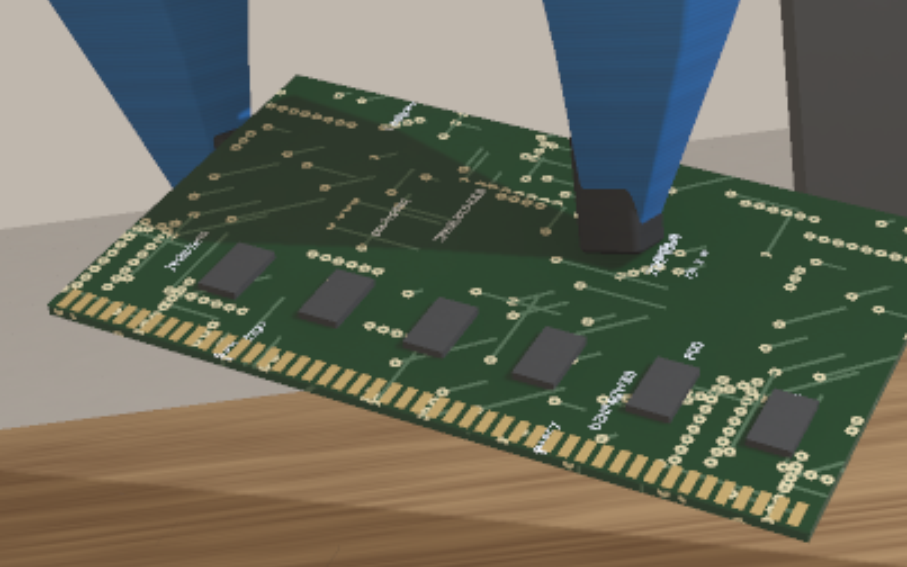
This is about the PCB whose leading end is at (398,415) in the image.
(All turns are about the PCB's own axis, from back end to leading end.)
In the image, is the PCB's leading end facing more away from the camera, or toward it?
toward
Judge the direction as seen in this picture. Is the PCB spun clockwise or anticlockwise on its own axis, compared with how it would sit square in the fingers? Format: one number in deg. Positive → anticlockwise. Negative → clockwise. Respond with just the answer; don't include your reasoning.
-14
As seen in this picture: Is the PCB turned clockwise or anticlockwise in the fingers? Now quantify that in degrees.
clockwise, 14 degrees
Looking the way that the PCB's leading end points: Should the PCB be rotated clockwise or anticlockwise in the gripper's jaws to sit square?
clockwise
